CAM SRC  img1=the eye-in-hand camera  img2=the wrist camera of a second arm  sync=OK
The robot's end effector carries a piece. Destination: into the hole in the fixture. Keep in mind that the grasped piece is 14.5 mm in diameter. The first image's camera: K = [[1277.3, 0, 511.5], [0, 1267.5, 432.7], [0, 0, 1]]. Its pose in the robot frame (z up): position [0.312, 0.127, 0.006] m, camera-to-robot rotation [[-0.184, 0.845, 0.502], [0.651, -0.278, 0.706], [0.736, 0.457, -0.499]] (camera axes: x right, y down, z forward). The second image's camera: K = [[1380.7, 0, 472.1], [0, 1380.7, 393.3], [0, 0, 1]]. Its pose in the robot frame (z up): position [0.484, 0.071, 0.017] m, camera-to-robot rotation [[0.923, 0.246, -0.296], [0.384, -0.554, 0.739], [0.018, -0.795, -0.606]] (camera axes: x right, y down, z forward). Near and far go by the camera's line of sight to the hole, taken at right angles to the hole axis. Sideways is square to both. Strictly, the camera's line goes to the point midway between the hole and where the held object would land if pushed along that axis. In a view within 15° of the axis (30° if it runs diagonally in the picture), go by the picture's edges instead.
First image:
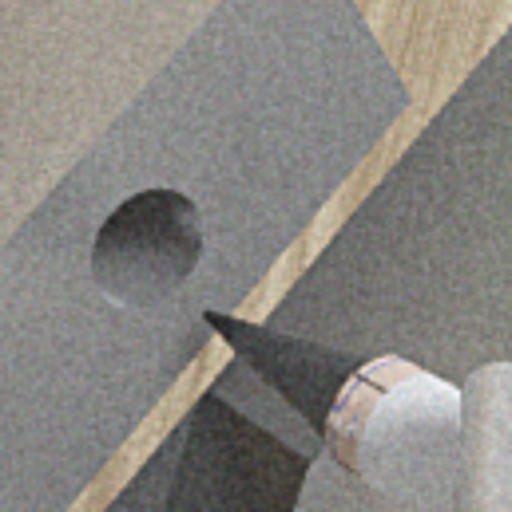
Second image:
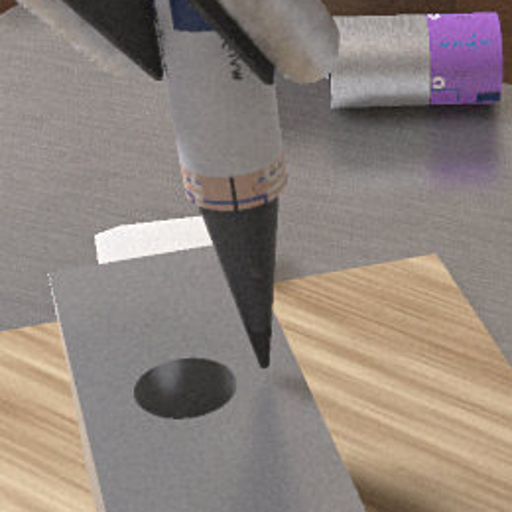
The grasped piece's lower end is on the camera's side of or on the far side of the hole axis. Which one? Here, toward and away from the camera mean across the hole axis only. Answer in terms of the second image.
far side
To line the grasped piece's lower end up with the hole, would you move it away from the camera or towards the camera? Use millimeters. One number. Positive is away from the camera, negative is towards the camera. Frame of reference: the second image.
-0.8
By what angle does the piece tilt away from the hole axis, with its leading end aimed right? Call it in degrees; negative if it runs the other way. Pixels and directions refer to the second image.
3
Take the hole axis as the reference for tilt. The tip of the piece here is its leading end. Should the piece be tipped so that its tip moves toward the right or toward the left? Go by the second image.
Its tip should move toward the left.
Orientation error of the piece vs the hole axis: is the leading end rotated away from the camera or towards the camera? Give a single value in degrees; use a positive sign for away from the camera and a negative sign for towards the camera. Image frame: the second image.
-1
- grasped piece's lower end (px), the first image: (206, 314)
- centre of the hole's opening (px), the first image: (149, 249)
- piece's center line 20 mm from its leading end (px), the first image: (307, 374)
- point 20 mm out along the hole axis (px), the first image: (254, 317)
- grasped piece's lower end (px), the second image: (264, 366)
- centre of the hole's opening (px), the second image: (185, 387)
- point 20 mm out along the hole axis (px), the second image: (171, 278)
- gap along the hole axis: 1.9 mm
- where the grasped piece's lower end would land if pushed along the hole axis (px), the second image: (265, 375)
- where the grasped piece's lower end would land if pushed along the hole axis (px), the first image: (197, 308)
